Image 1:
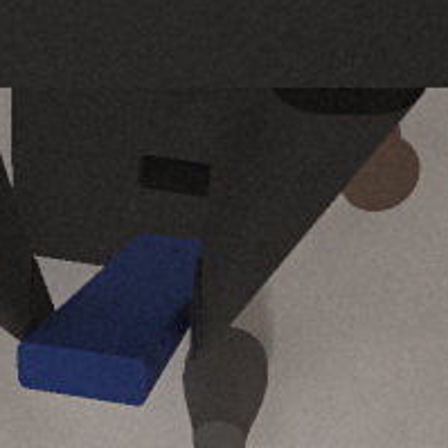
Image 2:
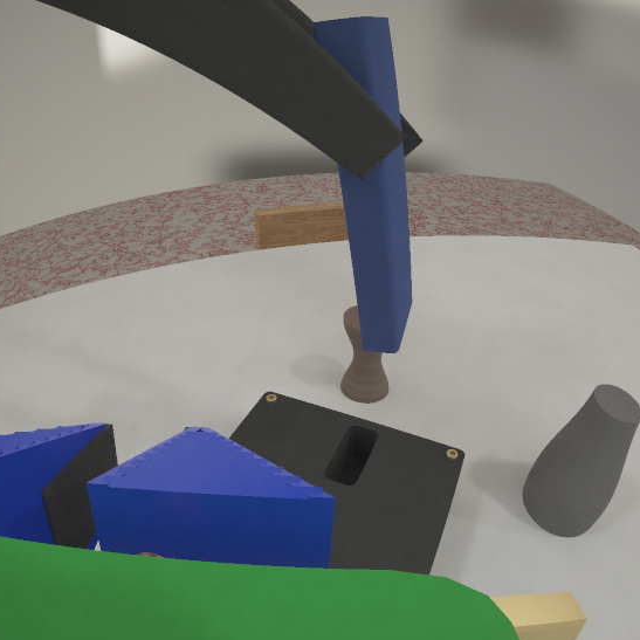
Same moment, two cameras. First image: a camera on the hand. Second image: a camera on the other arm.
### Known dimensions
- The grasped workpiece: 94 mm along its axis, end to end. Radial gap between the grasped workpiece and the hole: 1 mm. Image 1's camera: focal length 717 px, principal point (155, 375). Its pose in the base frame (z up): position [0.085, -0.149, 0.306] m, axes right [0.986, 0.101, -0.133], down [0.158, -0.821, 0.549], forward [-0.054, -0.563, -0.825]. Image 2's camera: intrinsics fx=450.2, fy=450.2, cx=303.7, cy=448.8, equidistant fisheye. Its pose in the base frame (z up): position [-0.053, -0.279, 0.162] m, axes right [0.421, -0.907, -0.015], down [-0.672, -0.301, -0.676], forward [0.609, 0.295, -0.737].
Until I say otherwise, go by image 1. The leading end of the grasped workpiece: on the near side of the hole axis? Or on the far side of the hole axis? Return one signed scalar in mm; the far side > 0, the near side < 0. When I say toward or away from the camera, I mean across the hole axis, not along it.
5.1
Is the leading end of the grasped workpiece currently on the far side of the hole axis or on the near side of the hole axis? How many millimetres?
5.1 mm to the far side
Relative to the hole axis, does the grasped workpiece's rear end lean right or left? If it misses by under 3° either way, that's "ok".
left
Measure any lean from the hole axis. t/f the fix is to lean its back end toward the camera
false
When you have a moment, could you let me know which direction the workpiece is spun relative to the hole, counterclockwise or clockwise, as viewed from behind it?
Counterclockwise
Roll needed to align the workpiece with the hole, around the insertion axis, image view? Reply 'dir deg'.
cw 5
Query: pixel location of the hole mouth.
(178, 176)
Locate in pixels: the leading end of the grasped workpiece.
(179, 255)
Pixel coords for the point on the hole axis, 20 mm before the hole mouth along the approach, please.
(172, 193)
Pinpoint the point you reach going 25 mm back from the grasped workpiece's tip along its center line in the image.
(160, 278)
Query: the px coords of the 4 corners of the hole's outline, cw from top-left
(139, 153), (221, 165), (216, 199), (136, 187)
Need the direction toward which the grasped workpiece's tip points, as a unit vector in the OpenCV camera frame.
[0.26, -0.43, 0.87]
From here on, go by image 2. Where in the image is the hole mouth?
(352, 453)
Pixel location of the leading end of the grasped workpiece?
(388, 322)
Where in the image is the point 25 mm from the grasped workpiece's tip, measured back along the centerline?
(383, 256)
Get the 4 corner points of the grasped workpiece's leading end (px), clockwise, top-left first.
(380, 296), (413, 299), (397, 354), (360, 350)
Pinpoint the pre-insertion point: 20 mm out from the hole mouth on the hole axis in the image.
(355, 418)
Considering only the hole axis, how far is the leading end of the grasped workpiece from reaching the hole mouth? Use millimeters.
59.2 mm
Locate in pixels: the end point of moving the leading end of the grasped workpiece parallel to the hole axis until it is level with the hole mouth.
(373, 445)
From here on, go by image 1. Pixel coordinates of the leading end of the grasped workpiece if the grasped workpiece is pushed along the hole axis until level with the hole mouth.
(195, 194)
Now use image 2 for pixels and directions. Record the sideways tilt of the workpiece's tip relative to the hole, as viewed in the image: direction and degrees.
Right, 8°
